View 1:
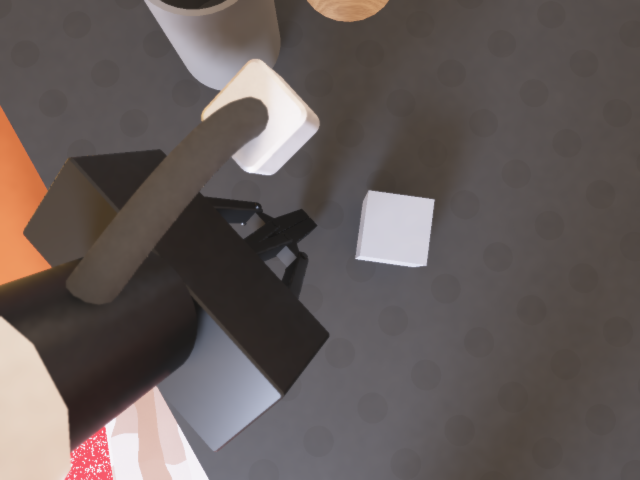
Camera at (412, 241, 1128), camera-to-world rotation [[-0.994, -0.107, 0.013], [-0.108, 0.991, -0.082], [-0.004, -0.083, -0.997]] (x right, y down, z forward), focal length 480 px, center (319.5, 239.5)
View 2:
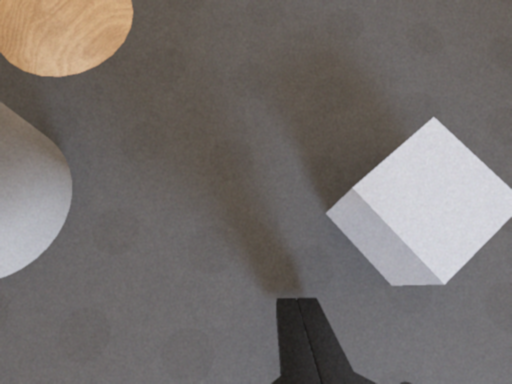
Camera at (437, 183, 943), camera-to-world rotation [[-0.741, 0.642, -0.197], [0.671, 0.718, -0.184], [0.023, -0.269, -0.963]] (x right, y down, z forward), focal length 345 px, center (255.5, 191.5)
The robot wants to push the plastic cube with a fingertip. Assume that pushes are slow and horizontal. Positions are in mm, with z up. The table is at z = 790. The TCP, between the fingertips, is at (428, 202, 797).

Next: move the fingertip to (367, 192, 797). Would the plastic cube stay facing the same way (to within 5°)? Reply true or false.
false

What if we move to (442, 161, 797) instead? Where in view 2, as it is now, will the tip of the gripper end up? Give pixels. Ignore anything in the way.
(204, 254)

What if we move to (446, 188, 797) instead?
(239, 311)

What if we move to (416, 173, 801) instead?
(269, 232)
